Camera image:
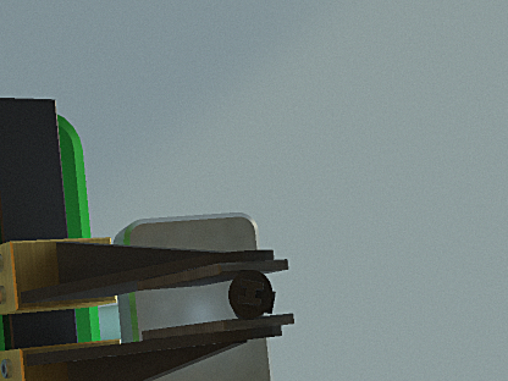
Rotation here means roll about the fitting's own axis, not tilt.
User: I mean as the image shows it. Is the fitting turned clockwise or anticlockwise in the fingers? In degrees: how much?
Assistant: Clockwise, 16 degrees

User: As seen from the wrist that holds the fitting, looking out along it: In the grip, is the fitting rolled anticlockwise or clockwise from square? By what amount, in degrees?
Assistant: Anticlockwise, 16 degrees

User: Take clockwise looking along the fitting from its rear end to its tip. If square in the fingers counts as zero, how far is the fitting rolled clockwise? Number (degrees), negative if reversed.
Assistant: -16

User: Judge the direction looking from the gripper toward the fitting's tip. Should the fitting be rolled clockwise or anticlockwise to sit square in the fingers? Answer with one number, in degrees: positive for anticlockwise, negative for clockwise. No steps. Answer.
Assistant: -16
